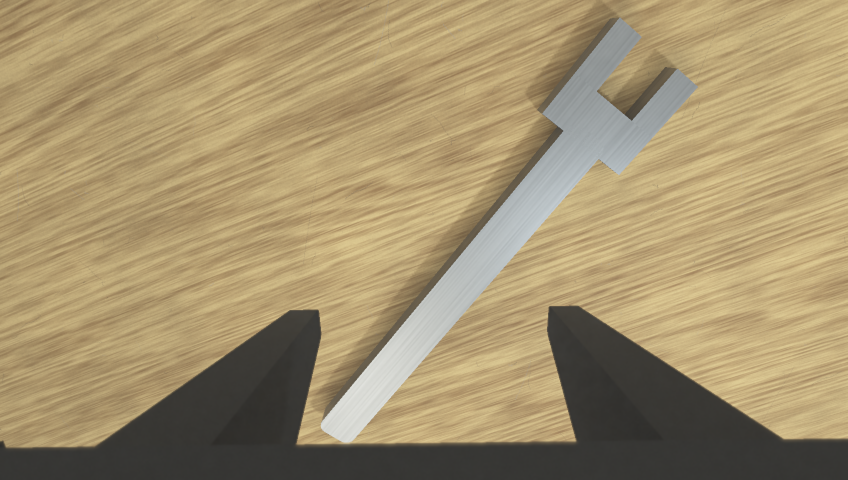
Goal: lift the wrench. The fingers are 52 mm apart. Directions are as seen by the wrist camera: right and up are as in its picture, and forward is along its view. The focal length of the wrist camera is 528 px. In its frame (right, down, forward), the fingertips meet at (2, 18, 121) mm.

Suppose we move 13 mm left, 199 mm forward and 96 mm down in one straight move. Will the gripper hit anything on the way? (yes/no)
yes

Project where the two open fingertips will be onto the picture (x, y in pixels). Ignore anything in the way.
(363, 430) and (449, 429)
